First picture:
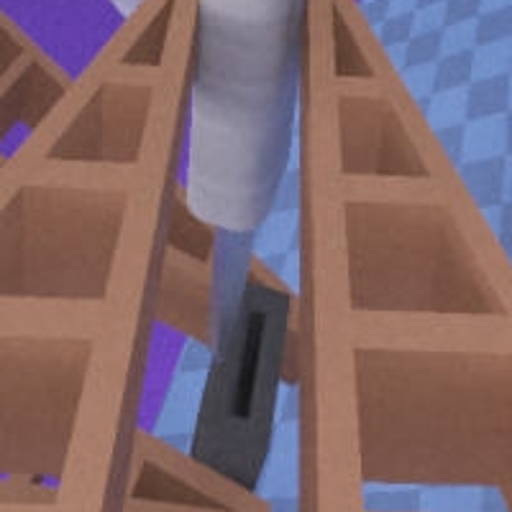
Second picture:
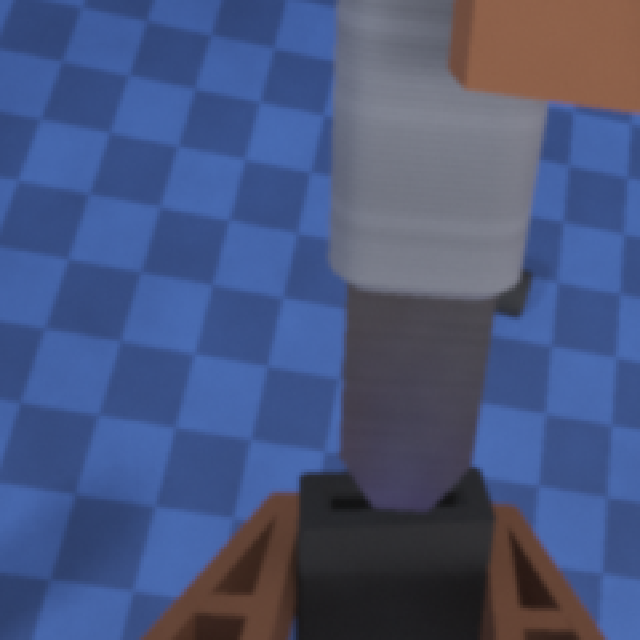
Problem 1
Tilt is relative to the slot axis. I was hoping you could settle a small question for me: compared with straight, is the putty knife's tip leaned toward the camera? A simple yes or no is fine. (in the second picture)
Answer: No
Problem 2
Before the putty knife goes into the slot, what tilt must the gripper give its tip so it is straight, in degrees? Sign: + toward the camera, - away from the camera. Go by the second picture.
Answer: +9°
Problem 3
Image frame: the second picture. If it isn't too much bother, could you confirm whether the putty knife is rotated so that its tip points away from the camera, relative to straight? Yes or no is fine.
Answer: Yes
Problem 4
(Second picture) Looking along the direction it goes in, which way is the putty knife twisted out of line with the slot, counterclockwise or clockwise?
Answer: It's twisted 9° clockwise out of line.
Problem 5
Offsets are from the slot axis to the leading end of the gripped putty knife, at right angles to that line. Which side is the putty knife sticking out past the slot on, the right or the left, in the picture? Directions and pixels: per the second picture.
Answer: right
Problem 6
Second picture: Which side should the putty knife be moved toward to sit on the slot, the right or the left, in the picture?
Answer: left
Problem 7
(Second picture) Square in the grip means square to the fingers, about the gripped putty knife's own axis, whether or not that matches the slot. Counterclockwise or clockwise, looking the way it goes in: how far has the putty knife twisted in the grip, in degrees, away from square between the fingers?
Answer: clockwise, 16 degrees
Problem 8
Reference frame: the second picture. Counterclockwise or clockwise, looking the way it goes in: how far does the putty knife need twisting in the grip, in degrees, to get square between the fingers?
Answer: counterclockwise, 16 degrees
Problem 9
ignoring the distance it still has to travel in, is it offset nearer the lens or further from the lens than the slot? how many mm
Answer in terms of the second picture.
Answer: nearer the lens, 4.4 mm
